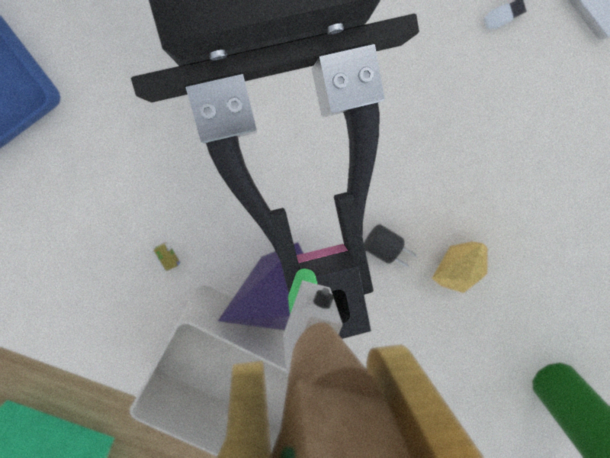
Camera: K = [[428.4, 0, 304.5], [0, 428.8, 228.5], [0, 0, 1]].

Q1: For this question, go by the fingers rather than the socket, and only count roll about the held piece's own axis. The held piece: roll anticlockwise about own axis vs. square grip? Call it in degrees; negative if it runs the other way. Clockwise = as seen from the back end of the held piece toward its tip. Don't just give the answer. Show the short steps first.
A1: Across its tip, its midline runs from (292,284) to (310,288)
Square in the fingers, that would run from (292,287) to (310,285)
So it's rolled about 21° clockwise
=> -21

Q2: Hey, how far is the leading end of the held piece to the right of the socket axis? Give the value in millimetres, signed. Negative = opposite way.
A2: -8.2

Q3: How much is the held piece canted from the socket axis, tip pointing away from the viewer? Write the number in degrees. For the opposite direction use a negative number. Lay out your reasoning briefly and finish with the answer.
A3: If it were straight, the held piece would be seen about 24° from end-on
It's seen about 26° from end-on
Its back end leans 26 - 24 = 2° away from the viewer, so its tip points toward the viewer
=> -2

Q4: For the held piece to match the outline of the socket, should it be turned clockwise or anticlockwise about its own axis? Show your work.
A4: Across its tip, its midline runs from (292,284) to (310,288)
Matched to the socket, that would run from (292,288) to (310,284)
So it's rolled about 31° clockwise
=> Anticlockwise

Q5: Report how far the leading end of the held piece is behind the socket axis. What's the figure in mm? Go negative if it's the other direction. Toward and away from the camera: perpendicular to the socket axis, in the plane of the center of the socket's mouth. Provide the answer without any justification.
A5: -15.5

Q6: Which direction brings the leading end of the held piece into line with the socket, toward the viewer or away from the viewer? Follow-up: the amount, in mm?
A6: 15.5 mm away

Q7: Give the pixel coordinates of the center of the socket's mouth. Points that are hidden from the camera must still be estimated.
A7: (338,307)

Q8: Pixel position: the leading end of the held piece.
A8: (301,286)

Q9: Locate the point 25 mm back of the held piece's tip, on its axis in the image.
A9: (310,334)

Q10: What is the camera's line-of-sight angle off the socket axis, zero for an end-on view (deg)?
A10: 28

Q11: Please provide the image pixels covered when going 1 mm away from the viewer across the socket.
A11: 2.9

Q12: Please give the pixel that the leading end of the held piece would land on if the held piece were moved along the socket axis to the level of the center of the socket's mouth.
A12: (297,273)

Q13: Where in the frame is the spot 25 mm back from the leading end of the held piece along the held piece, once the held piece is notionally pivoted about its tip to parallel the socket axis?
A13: (314,330)
